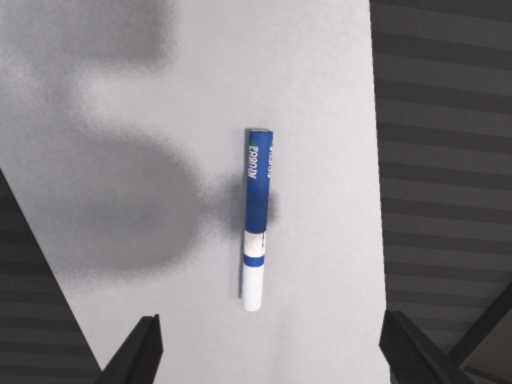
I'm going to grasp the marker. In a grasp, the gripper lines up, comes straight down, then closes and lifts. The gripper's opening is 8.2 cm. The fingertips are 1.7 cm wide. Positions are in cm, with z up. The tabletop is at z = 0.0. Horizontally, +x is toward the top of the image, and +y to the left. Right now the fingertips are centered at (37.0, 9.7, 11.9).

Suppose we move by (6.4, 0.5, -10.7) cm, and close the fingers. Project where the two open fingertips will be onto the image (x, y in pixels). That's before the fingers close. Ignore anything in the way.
(189, 124) and (315, 124)

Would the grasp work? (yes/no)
no
